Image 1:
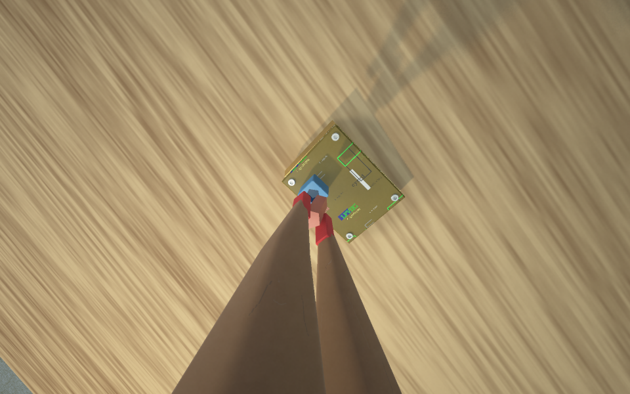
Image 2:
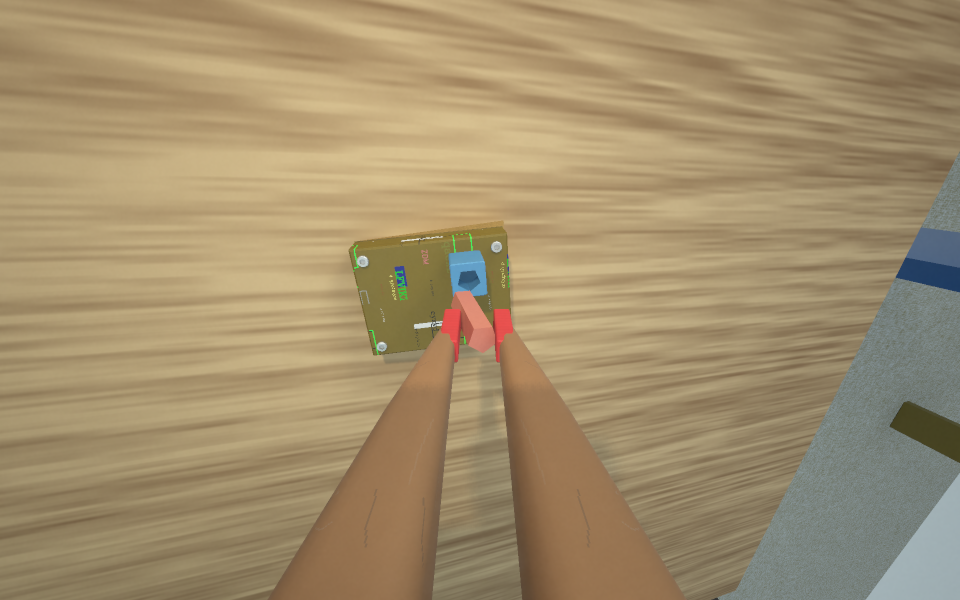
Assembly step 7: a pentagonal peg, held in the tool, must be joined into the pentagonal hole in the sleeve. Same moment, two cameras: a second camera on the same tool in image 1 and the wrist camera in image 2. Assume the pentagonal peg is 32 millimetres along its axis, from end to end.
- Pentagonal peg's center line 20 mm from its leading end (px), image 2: (474, 322)
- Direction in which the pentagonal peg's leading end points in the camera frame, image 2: [-0.23, -0.38, 0.89]
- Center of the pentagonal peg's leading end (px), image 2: (462, 300)
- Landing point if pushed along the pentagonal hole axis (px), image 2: (460, 289)
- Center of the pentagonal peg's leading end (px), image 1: (320, 202)
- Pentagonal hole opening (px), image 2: (468, 280)
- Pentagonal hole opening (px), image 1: (312, 195)
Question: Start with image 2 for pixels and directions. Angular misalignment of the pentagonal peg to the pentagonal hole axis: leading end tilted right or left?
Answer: Left
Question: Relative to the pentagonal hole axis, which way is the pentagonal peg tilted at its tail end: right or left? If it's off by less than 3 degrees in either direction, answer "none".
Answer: Right
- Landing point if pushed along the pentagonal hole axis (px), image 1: (321, 195)
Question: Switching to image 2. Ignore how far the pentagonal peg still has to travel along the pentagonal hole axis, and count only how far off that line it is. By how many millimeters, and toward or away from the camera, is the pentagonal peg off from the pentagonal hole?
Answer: 3.4 mm away from the camera.
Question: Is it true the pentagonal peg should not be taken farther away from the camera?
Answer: Yes
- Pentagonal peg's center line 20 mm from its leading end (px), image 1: (315, 211)
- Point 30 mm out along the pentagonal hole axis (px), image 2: (475, 309)
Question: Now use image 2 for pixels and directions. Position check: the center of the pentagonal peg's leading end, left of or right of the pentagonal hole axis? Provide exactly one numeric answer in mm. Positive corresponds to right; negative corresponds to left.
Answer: -4.1
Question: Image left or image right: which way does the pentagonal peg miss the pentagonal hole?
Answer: Image left
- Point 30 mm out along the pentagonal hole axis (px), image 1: (308, 213)
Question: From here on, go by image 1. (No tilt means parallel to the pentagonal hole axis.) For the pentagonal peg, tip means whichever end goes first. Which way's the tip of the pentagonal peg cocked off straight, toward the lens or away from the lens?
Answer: Away
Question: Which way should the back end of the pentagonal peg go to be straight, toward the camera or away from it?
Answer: Away from the camera, by 4°.
